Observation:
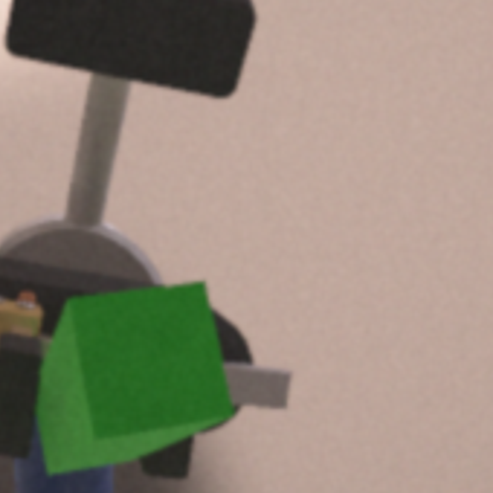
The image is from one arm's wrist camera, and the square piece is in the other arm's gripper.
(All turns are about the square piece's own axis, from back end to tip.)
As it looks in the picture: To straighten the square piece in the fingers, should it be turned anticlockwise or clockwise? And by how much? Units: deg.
clockwise, 17°
